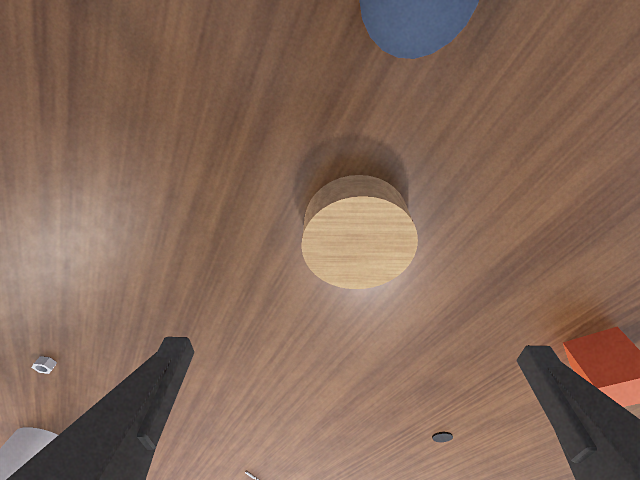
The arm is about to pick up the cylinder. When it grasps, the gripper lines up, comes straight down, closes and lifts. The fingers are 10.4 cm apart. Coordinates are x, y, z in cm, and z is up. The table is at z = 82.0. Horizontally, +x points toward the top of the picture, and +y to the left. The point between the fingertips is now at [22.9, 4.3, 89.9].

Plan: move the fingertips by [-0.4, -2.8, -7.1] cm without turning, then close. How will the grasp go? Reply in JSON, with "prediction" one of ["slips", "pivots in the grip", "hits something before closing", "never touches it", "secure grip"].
{"prediction": "secure grip"}
